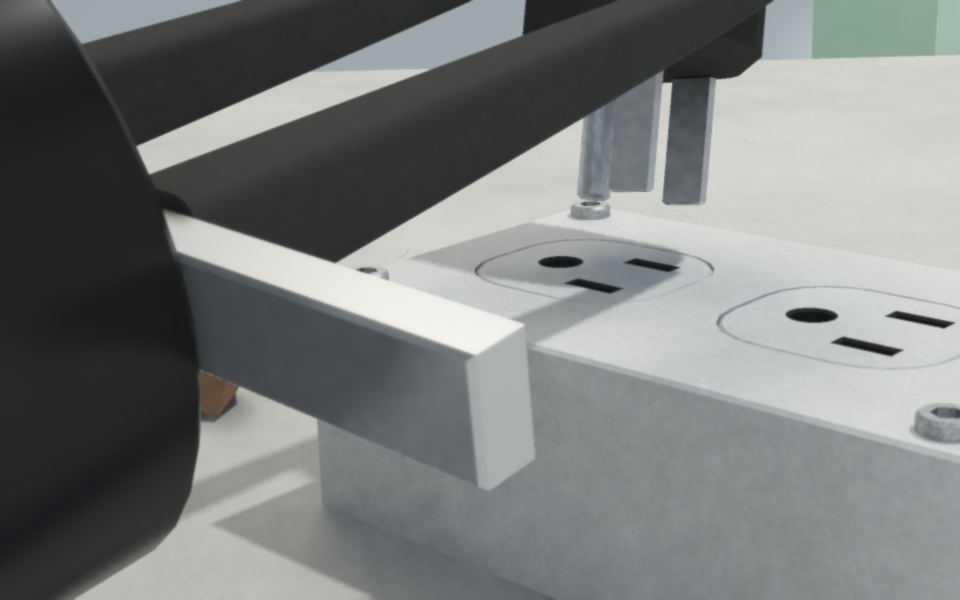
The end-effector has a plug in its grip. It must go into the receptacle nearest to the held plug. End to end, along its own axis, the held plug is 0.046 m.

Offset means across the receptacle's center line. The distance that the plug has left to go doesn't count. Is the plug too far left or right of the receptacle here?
right

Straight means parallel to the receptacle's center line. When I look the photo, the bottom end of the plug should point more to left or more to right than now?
right

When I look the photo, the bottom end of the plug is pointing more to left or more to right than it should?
left

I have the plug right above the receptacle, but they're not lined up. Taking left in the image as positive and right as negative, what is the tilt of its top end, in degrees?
-5.0°

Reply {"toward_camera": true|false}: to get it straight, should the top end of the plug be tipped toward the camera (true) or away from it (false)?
{"toward_camera": true}

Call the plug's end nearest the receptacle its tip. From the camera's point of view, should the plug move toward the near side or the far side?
Toward the near side.

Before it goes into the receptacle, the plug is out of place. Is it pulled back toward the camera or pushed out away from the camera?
Pushed out
